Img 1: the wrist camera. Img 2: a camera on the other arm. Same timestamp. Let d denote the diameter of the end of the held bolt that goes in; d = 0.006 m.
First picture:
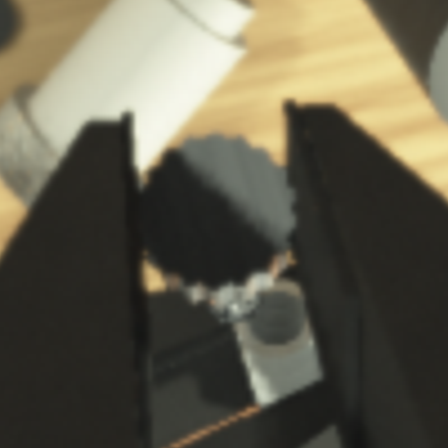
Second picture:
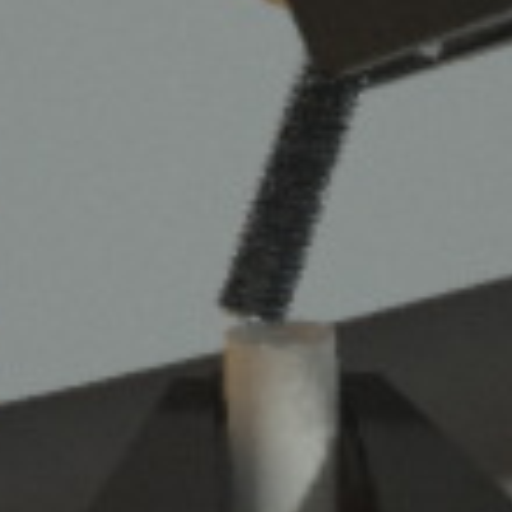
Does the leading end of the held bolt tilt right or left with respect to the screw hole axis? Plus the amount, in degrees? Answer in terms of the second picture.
left, 20 degrees
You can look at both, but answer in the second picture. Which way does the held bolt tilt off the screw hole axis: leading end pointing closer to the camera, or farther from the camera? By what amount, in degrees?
closer, 1 degree
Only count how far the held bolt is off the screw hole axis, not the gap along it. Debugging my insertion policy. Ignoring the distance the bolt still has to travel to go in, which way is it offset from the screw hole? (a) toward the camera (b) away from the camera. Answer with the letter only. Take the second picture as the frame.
a
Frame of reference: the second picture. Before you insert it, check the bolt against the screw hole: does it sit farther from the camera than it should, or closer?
Closer
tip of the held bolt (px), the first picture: x=234, y=295
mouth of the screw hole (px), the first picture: x=277, y=317
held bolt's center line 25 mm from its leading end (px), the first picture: x=218, y=222
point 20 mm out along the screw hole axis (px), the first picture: x=244, y=201
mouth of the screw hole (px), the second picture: x=280, y=333
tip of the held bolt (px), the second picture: x=249, y=315
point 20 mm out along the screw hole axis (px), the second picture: x=274, y=90
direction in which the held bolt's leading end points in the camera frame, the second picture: [-0.31, 0.94, 0.12]
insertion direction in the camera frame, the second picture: [0.03, 0.99, 0.12]
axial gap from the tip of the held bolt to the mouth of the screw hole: 2 mm
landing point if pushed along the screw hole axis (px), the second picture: x=250, y=345
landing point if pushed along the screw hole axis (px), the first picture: x=238, y=308
